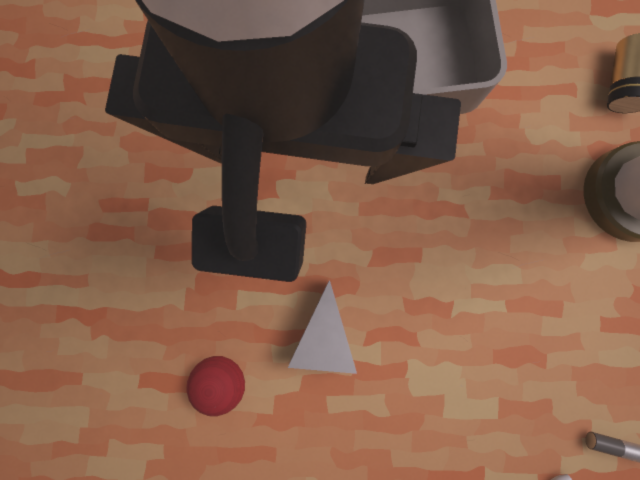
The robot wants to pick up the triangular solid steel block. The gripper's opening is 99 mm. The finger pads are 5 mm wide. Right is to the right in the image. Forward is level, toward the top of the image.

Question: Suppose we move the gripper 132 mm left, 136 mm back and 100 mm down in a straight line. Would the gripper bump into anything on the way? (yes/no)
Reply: yes
